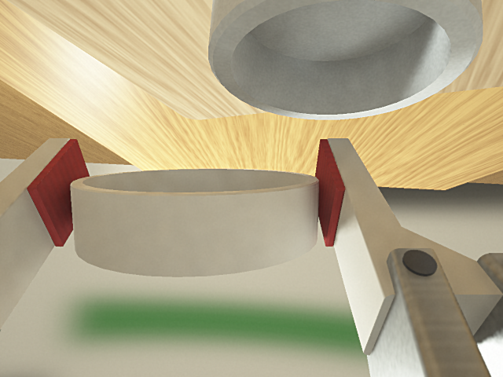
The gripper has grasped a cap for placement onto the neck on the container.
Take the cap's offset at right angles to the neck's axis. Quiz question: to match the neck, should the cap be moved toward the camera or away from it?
Toward it
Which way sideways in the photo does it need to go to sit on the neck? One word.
right
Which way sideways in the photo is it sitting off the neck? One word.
left
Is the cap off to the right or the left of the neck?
It's off to the left.
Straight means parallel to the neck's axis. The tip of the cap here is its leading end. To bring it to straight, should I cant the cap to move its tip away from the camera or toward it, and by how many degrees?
Tip away from the camera, 18°
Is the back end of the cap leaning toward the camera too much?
No
